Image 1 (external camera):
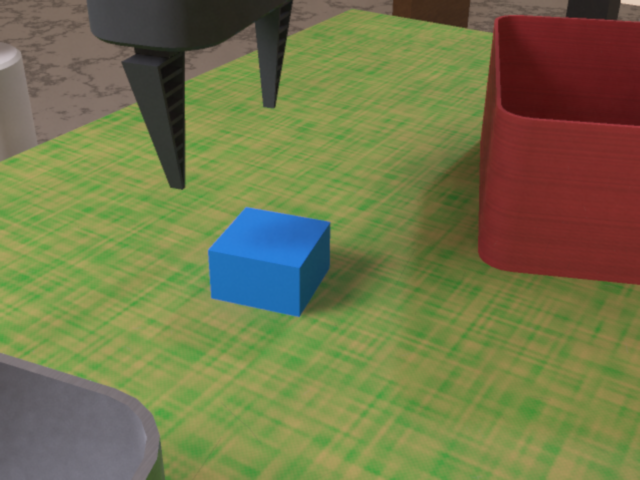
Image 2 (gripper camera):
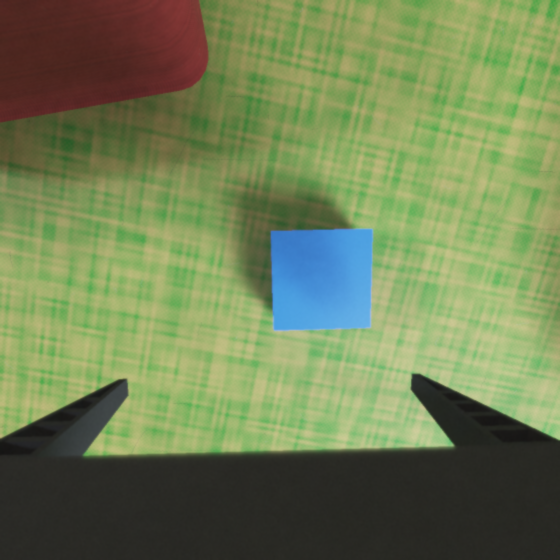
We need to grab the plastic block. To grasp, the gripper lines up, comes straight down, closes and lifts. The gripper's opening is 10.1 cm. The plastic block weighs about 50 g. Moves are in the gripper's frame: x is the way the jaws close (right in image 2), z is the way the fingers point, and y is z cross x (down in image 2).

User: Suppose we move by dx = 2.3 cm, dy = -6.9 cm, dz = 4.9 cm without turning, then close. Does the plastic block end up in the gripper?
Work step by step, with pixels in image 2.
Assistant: Open fingertips: (213, 199) and (420, 199)
Their height above the table: 1.1 cm
Way in: clear.
Between the pads: nothing. They close 1.1 cm to the side of it.
Answer: No
